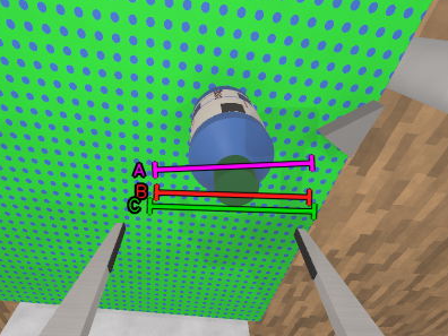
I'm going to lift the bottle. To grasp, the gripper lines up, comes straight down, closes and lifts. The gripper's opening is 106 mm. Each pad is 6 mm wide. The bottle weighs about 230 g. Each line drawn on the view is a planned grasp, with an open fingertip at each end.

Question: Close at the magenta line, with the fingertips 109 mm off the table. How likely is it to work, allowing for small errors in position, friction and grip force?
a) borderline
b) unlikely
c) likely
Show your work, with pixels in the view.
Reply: Open fingertips: [155, 169] and [311, 163]
Way in: clear.
The fingers overlap it by 20 mm from their tips.
Width at the pads: 27 mm
Once gripped, the pads press on it about 15° from head-on.
Weight: about 230 g
Center of mass: [226, 139], 5 mm horizontally from the middle of where it's gripped
The pads can hold that.
Answer: c
